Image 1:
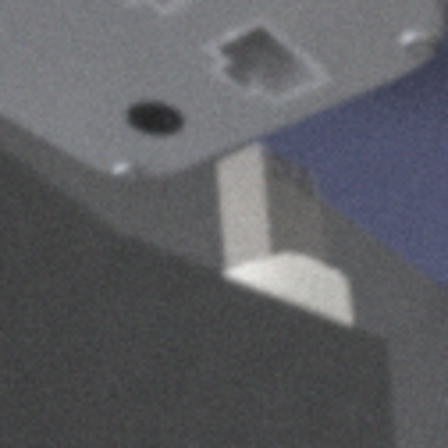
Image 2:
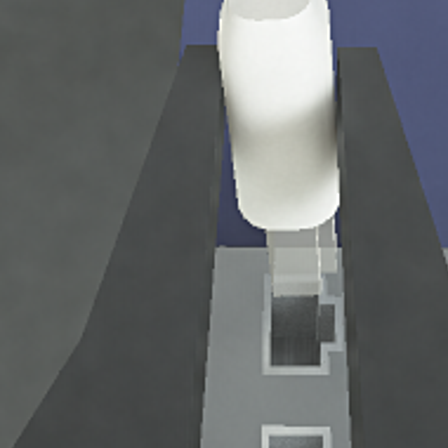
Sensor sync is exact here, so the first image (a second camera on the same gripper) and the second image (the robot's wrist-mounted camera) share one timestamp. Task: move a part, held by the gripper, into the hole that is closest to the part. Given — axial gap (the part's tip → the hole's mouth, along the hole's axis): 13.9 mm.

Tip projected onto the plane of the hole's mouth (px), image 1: (275, 69)
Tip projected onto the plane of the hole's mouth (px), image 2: (295, 314)
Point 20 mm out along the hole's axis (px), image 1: (260, 208)
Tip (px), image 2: (297, 258)

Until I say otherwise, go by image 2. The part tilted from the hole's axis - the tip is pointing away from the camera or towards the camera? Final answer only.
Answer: Towards

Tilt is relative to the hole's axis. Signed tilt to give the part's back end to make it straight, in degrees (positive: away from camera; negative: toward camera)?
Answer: -6°
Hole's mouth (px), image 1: (269, 63)
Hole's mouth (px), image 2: (295, 322)
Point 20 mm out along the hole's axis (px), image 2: (297, 240)

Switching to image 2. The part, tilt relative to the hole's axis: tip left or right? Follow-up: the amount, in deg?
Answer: Right, 5°
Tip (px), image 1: (268, 167)

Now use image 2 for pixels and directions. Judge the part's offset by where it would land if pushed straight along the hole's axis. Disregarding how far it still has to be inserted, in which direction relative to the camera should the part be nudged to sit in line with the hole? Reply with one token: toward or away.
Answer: toward

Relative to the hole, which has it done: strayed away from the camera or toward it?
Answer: away
